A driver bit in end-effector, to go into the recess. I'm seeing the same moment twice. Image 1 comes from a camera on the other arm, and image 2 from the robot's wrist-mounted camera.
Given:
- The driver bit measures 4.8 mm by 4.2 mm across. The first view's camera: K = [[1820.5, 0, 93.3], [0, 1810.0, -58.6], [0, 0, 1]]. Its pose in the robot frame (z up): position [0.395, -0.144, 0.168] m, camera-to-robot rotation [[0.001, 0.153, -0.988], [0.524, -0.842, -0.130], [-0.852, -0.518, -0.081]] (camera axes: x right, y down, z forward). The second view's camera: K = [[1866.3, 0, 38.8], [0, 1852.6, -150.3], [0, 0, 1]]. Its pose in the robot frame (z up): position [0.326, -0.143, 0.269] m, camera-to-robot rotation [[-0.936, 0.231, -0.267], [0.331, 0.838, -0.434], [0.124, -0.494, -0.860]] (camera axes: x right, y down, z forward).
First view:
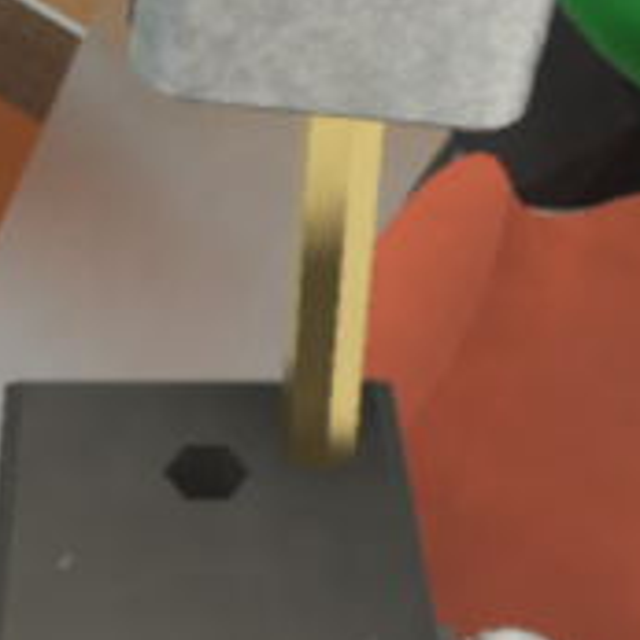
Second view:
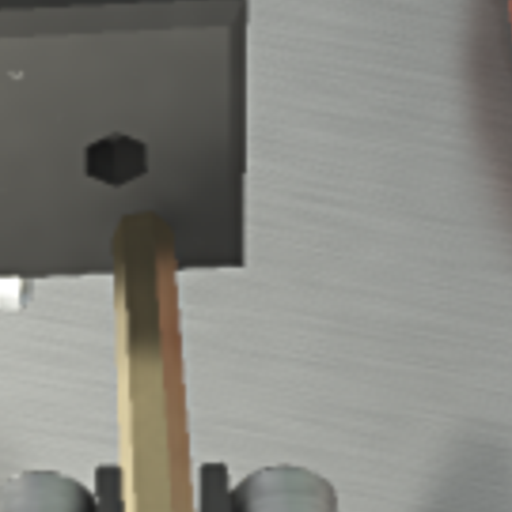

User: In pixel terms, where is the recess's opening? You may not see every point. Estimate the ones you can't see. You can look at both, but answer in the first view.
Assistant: (206,472)

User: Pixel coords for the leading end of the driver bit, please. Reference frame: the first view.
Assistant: (315,448)

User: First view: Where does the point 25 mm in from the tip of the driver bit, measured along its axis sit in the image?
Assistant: (339,127)

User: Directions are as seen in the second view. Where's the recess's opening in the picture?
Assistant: (116,159)

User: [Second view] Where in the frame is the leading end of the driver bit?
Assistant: (142,230)

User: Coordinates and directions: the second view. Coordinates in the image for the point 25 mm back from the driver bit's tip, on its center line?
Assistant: (156,483)

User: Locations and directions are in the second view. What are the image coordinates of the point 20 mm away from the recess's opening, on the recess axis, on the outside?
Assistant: (136,345)

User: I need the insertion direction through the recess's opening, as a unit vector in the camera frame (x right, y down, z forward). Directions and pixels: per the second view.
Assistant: [-0.03, -0.48, 0.88]

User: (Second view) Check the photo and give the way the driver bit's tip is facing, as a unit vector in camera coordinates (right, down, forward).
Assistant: [0.01, -0.50, 0.86]

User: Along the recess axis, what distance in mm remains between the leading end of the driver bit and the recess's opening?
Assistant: 0 mm

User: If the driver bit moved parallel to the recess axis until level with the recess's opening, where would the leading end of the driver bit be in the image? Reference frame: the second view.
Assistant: (142,228)

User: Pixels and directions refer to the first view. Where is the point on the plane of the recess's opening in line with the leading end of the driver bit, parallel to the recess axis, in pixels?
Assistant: (315,451)

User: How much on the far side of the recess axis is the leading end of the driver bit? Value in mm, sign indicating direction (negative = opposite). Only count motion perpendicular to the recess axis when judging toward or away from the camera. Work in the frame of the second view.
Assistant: 7

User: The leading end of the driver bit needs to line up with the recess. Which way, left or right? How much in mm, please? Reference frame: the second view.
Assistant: Left, 1 mm

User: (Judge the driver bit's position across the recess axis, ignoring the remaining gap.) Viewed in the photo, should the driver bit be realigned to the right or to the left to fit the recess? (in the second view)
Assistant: Left

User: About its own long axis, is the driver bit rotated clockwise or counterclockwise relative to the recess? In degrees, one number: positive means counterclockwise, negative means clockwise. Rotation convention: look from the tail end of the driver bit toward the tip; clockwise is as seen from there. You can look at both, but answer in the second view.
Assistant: -20

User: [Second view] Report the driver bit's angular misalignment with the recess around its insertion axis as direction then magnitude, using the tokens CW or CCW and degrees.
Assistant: CW 20

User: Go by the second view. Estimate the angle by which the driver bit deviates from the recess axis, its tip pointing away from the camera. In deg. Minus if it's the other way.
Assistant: -1

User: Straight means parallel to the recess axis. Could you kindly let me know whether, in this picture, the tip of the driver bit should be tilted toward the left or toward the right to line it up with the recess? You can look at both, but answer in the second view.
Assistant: The tip should be tilted toward the left.

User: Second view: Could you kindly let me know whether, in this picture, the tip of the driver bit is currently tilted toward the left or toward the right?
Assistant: The tip is tilted toward the right.
